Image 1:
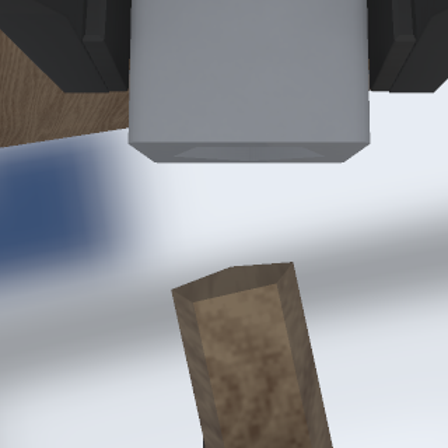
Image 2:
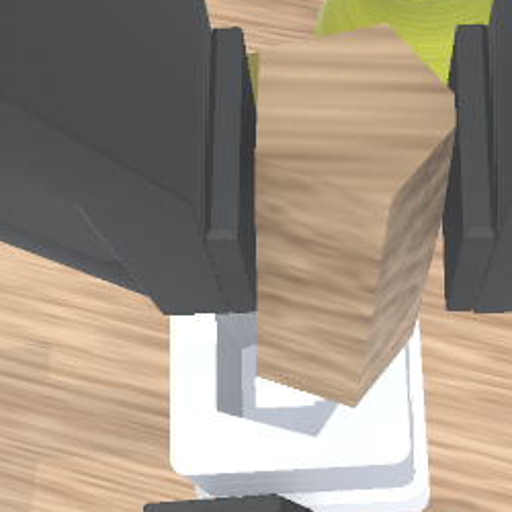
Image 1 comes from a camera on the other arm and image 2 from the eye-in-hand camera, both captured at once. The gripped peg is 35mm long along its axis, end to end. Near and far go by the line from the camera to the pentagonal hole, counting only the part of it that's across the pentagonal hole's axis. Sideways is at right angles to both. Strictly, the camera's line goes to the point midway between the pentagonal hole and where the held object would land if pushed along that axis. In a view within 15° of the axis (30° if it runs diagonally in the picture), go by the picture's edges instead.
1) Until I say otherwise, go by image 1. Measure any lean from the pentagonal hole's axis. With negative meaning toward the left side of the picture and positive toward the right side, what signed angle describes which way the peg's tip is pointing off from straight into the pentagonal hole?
-12°
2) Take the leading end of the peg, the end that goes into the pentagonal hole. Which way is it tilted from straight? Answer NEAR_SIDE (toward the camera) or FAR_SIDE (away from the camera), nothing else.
NEAR_SIDE
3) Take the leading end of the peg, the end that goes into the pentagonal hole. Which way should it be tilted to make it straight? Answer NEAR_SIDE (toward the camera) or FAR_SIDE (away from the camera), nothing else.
FAR_SIDE
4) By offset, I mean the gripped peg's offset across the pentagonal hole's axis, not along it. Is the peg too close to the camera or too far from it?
Too far
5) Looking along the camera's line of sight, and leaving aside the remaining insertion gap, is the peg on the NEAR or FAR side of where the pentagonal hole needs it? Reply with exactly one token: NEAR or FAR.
FAR
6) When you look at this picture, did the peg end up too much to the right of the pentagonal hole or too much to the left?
left
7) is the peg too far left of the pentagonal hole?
yes
